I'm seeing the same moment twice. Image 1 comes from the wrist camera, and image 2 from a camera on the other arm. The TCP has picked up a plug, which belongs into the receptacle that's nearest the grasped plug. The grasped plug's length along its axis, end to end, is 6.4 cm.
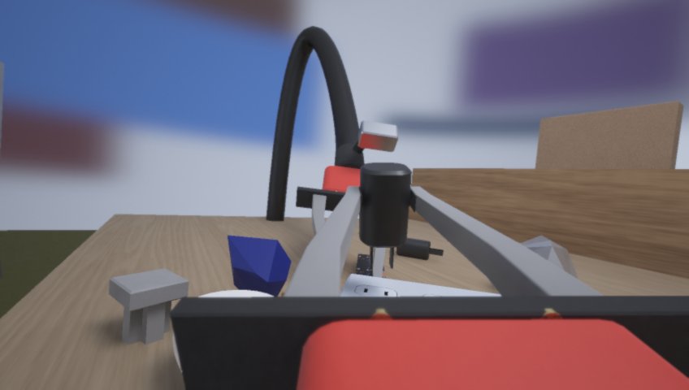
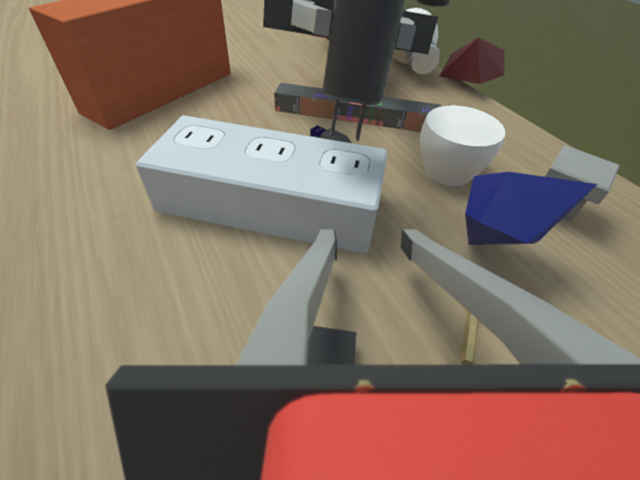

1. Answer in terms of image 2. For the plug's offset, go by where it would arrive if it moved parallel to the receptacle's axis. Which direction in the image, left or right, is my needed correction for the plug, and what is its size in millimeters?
Right, 1.7 mm

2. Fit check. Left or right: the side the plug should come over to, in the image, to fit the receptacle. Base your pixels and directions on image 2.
Right

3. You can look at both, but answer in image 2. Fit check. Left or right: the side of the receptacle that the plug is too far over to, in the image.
Left

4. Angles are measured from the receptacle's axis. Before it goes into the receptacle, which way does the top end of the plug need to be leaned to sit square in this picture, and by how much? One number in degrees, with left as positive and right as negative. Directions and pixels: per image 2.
4°

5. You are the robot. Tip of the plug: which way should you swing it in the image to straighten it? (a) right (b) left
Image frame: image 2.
a

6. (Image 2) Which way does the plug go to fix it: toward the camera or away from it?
Away from the camera, 2.0 mm.

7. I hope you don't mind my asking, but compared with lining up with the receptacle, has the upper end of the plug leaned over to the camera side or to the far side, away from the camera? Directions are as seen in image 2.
Far side

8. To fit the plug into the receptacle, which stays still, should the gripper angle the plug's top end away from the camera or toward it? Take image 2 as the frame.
Angle the top end 15 degrees toward the camera.

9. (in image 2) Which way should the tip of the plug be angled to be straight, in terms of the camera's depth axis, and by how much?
Away from the camera, 15°
